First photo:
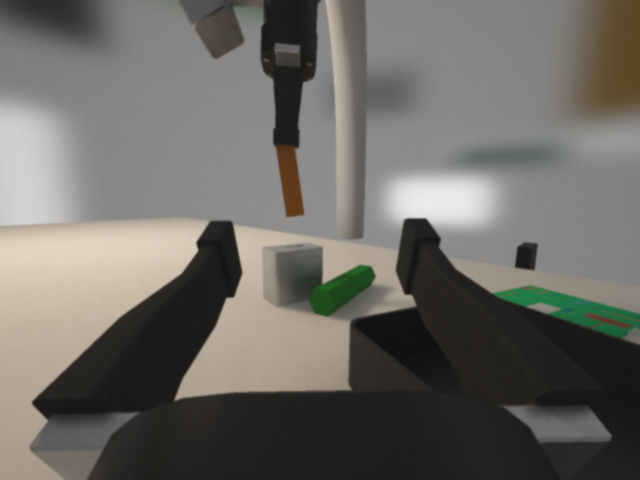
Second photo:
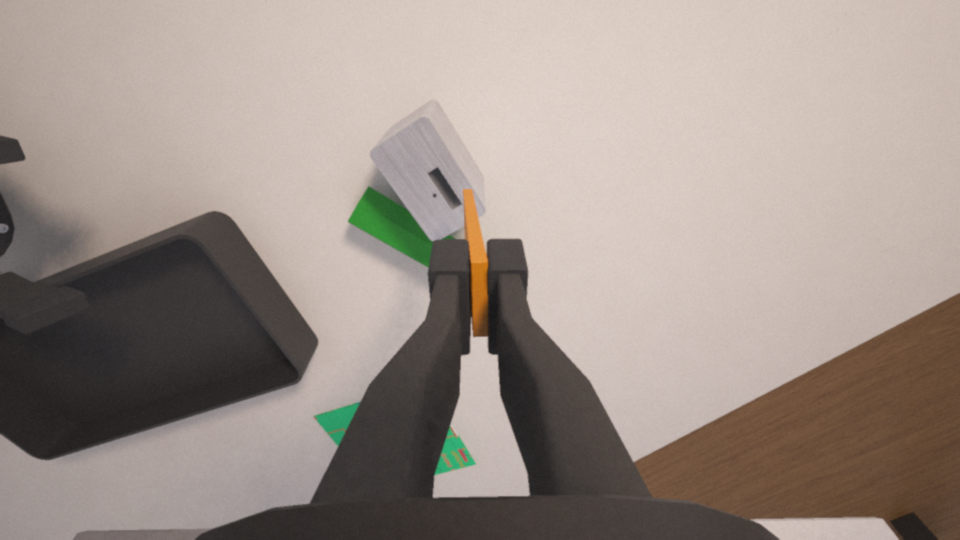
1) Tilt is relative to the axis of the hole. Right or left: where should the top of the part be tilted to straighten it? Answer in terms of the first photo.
right
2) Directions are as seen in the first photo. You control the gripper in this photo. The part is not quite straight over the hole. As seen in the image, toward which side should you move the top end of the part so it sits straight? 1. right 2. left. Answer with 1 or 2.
1
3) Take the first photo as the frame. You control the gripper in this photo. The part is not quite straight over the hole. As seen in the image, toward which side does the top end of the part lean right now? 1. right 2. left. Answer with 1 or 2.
2
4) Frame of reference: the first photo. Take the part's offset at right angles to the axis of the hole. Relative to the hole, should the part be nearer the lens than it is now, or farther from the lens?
Nearer
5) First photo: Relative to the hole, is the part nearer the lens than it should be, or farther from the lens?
Farther
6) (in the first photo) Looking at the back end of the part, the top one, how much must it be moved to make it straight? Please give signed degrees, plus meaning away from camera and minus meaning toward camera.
-3°
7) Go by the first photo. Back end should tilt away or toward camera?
toward
